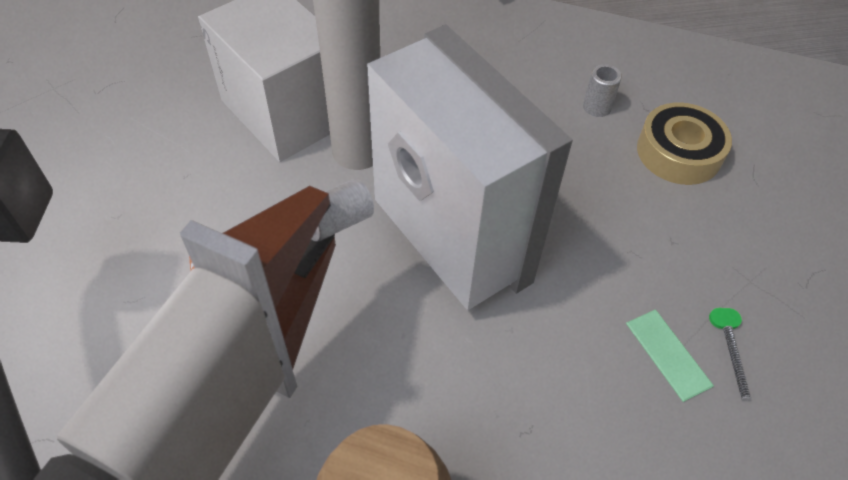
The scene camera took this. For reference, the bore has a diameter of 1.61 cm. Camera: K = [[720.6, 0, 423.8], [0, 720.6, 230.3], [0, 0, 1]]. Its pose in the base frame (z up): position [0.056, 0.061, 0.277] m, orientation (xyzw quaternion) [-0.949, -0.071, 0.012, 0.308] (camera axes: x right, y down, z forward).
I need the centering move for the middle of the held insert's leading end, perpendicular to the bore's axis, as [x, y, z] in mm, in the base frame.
[-2.6, 2.7, -1.6]

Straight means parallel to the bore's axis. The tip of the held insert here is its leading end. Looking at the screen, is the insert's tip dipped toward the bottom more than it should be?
Yes

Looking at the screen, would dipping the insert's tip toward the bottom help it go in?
No

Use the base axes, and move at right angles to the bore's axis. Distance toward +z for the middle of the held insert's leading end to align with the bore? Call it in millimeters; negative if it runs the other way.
-1.6

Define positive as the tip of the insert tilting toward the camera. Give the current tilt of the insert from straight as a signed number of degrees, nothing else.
-9

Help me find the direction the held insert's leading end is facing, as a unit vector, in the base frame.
[0.69, 0.71, -0.15]

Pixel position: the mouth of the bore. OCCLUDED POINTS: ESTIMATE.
[408, 167]

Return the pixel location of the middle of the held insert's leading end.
[361, 198]

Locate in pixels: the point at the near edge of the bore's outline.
[415, 164]

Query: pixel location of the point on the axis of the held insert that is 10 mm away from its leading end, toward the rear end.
[339, 208]

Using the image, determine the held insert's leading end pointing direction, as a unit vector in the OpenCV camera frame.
[0.78, -0.39, 0.49]

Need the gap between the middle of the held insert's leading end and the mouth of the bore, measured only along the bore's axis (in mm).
24.2

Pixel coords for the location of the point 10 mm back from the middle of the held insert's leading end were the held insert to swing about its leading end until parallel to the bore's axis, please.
[339, 209]

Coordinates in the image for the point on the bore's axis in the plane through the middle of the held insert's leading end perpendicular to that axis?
[356, 194]

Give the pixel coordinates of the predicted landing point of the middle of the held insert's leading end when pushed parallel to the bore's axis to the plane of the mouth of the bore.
[414, 171]

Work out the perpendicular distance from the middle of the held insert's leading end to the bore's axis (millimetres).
4.1
